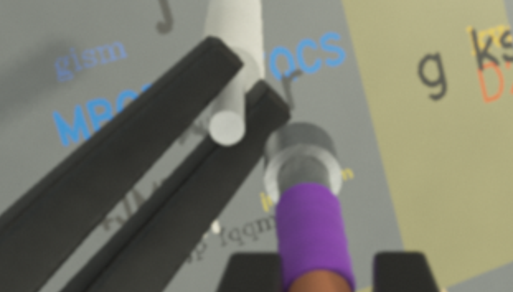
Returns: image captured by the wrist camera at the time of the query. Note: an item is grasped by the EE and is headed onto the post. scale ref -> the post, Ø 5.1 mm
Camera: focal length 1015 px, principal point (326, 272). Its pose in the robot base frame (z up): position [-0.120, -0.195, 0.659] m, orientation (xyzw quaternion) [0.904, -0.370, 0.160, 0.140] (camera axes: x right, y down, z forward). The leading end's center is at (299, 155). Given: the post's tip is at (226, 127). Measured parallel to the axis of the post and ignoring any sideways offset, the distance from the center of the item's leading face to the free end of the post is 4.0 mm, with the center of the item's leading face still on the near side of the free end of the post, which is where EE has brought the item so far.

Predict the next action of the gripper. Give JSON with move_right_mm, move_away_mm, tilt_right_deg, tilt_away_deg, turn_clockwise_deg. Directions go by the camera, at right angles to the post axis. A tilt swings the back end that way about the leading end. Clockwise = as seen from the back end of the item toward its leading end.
{"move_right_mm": -10.7, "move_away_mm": -3.3, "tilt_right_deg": -1, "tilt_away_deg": -6, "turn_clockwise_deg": 0}
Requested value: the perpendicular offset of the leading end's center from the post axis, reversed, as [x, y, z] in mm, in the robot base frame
[-5.7, 9.2, -2.7]
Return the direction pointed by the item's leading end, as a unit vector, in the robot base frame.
[0.47, 0.08, -0.88]
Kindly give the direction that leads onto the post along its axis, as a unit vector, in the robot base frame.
[0.43, 0.00, -0.91]
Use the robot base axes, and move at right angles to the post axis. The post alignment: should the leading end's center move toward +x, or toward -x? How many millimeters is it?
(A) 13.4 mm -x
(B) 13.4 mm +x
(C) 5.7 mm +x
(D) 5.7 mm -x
D
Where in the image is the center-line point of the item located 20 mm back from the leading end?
(308, 217)
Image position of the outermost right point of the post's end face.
(244, 127)
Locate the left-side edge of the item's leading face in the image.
(263, 156)
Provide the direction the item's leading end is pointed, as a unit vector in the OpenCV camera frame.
[-0.08, -0.51, 0.86]
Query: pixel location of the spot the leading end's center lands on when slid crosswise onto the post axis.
(226, 135)
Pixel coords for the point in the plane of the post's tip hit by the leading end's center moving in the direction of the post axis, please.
(298, 146)
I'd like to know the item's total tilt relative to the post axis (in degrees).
6 degrees
